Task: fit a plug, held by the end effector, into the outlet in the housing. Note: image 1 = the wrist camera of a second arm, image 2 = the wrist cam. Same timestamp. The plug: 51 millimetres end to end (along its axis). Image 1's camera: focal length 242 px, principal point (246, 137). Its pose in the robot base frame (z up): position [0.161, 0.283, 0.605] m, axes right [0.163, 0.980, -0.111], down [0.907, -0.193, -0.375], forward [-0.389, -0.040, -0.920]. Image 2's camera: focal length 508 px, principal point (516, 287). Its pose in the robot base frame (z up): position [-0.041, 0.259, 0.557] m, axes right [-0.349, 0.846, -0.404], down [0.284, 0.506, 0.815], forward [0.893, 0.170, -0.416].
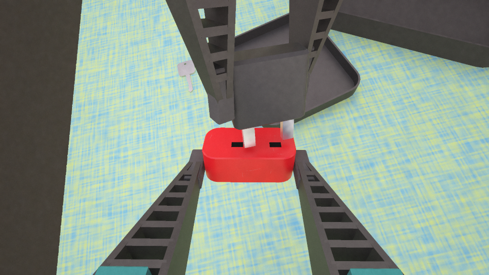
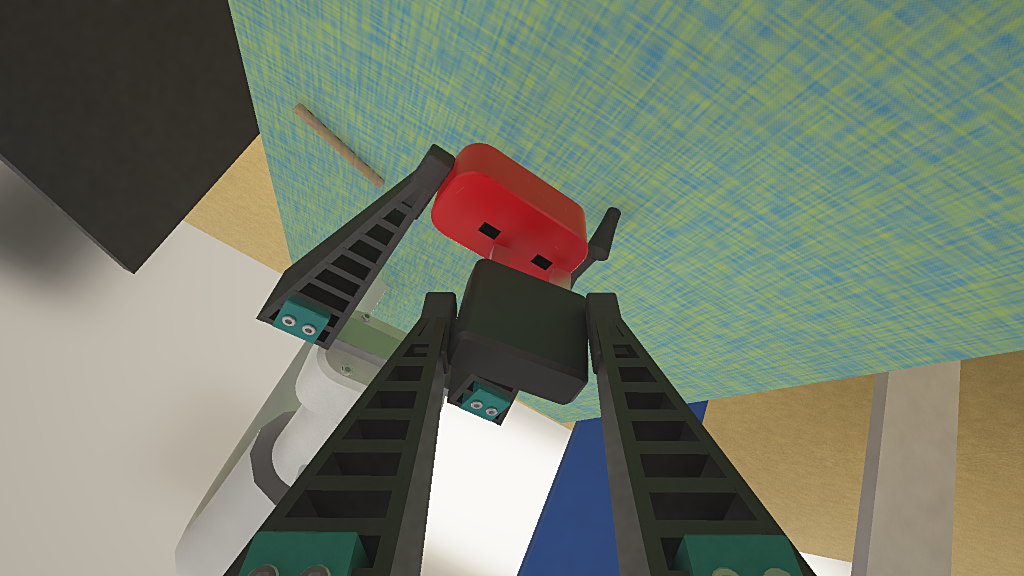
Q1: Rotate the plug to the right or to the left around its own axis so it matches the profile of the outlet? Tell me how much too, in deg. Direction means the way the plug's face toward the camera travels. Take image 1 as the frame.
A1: Left, 14 degrees
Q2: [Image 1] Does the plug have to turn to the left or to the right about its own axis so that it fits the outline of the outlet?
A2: Left
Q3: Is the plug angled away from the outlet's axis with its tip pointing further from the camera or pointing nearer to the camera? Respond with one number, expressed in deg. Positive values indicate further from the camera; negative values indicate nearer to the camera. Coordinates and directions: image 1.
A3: -1
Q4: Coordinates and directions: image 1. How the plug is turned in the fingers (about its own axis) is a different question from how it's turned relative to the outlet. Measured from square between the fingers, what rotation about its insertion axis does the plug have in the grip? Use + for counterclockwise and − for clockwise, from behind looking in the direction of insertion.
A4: -22°
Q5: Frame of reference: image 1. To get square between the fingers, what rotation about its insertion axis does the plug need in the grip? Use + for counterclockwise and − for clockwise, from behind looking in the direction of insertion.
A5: 22°
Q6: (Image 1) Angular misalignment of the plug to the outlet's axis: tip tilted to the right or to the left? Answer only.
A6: Right
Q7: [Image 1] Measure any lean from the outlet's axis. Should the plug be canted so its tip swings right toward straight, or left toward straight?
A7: Left
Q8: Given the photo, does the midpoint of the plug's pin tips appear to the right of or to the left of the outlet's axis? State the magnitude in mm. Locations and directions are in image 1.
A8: Right, 6.8 mm
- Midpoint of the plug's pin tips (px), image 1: (268, 141)
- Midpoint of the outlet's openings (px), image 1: (256, 144)
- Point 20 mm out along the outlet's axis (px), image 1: (257, 115)
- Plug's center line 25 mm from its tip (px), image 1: (267, 103)
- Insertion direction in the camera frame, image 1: [0.00, 0.77, 0.63]
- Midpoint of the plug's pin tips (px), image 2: (531, 261)
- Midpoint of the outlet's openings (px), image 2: (516, 246)
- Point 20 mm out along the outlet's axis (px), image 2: (512, 285)
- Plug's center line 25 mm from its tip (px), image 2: (525, 309)
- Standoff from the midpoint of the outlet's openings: 2.6 mm
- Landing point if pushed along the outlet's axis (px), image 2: (531, 257)
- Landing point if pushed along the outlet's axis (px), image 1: (268, 145)
